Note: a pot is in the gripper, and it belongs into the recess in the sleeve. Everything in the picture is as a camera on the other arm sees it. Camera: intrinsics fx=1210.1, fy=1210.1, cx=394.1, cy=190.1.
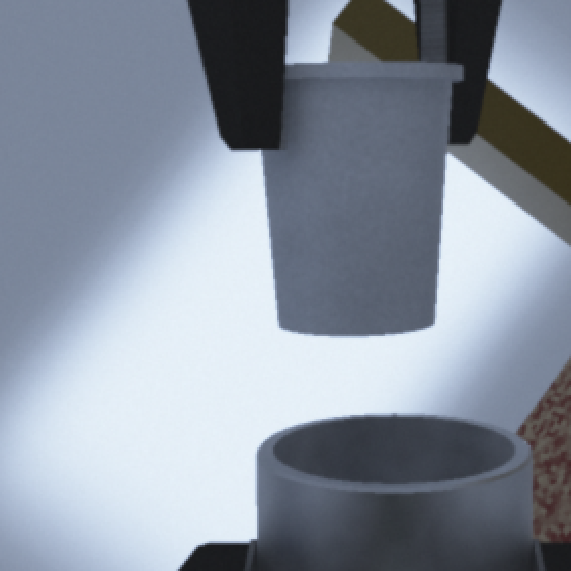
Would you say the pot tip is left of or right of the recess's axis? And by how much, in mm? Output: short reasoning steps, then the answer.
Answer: Tip at [357, 323], recess at [394, 446]
Gap along the axis ≈ 11.8 mm
Pushed straight in, it lands at [357, 404]
Its miss has a component of 37.1 px left
Scale that way ≈ 7.46 px/mm
Offset = 37.1 / 7.46 = 5.0 mm
Final answer: 5.0 mm left
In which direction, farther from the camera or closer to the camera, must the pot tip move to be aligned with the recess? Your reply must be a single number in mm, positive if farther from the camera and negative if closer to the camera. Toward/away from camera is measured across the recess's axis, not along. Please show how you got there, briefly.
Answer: Tip at [357, 323], recess at [394, 446]
Gap along the axis ≈ 11.8 mm
Pushed straight in, it lands at [357, 404]
Its miss has a component of 41.9 px farther from the camera
Scale that way ≈ 1.91 px/mm
Offset = 41.9 / 1.91 = 21.9 mm
Final answer: -21.9
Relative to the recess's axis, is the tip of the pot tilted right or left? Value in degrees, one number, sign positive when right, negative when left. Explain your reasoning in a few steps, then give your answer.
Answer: Tip at [357, 323]
30 mm back along its center line: [353, 112]
If it were straight, that would be at [356, 112]
The difference has a component of 2.8 px left
At about 7.09 px/mm, that's 2.8 / 7.09 = 0.4 mm
Its rear end leans asin(0.4 / 30) = 1° that way, so its tip points right
Final answer: 1
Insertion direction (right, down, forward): [0.00, 1.00, 0.06]
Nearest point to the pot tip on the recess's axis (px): [394, 353]
